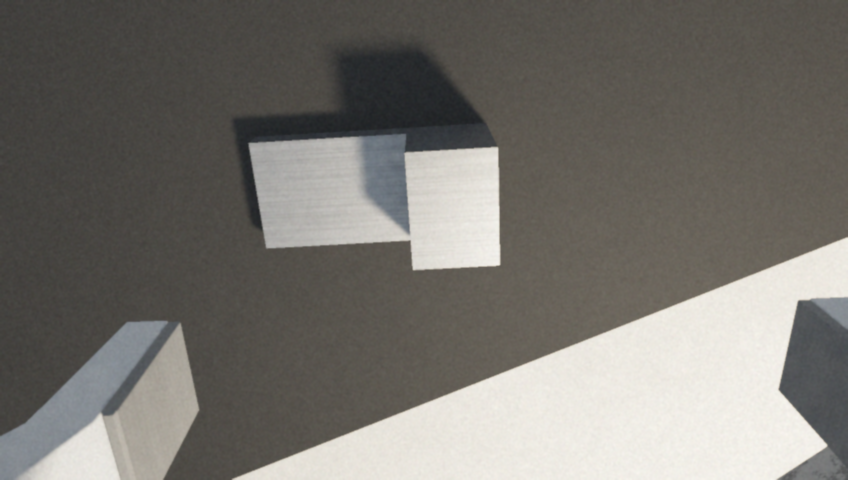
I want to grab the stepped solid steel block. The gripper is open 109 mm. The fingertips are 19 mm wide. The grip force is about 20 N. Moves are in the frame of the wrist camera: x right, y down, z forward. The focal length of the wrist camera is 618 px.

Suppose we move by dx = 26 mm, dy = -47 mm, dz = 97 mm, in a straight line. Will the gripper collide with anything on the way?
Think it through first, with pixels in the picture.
Path of the gripper's tip: [487, 355] to [533, 163]
Height above the table: 156 mm to 48 mm
Nothing is in the way.
Answer: No

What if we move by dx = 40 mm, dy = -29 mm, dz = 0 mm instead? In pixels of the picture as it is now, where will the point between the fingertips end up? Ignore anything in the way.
[707, 199]
